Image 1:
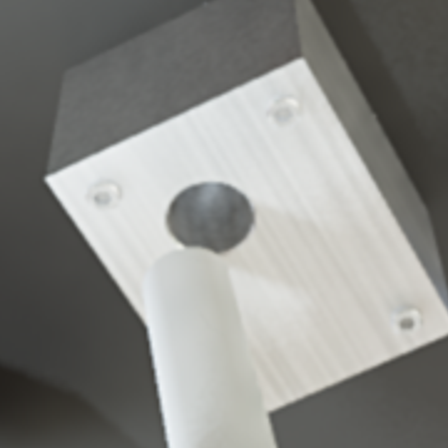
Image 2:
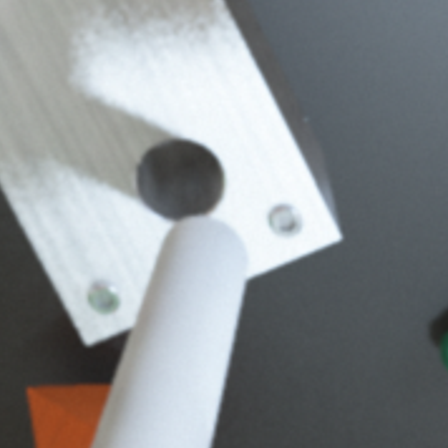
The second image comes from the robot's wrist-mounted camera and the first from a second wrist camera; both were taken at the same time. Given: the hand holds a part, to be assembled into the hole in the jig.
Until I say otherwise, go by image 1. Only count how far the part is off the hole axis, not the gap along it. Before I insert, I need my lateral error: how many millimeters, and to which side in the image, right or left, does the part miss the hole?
3.1 mm, left
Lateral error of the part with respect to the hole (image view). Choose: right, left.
Left
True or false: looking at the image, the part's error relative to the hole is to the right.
False
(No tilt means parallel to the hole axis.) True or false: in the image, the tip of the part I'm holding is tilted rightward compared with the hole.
False
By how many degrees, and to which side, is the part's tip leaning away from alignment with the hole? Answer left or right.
8 degrees, left
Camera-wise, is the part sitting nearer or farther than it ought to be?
nearer
